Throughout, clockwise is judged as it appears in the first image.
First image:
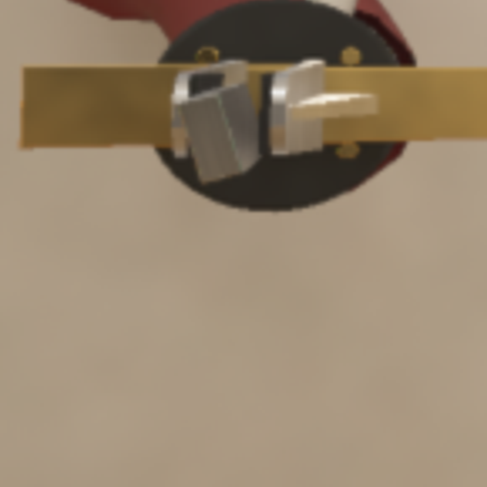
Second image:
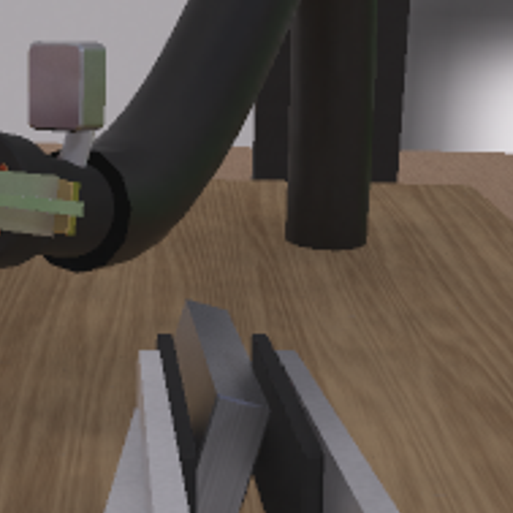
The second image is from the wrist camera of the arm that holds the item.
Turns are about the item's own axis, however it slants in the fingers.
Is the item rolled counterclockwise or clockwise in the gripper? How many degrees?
Counterclockwise, 16°
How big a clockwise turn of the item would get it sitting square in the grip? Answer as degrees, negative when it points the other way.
16
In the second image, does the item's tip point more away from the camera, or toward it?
Away
